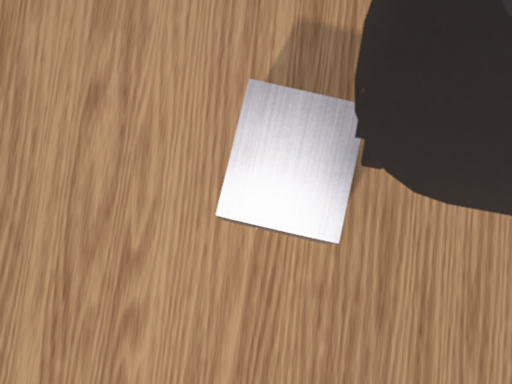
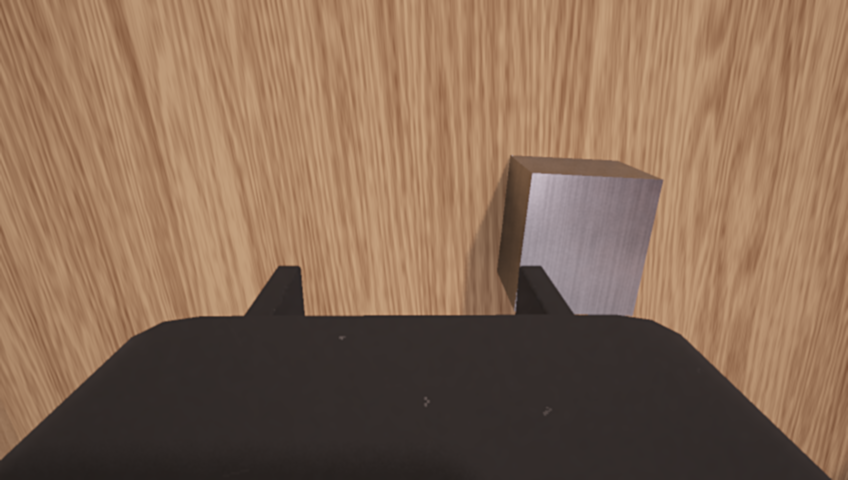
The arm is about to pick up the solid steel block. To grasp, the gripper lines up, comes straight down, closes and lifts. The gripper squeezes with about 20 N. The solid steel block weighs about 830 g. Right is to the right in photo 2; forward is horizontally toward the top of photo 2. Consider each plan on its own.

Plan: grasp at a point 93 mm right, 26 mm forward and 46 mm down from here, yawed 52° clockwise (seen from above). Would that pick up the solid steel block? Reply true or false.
false

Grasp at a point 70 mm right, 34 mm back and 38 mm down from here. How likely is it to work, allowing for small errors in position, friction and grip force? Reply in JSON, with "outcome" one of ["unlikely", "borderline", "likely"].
{"outcome": "unlikely"}

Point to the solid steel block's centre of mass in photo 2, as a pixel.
[568, 231]

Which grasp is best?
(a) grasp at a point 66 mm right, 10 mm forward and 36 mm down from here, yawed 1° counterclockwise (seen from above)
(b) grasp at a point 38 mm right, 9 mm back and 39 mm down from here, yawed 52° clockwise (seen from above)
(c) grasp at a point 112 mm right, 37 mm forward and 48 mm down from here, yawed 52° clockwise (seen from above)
(a)

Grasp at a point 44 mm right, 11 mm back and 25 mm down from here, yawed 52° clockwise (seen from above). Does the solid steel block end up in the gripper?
No.

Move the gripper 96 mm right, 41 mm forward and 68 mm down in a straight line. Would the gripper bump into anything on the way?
Yes.

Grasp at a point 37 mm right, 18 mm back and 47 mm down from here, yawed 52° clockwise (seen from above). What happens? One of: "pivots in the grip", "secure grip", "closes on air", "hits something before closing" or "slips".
slips

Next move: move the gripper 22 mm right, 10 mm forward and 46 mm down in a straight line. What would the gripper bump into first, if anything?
The solid steel block

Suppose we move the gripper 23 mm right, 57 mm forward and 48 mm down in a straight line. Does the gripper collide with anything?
Yes
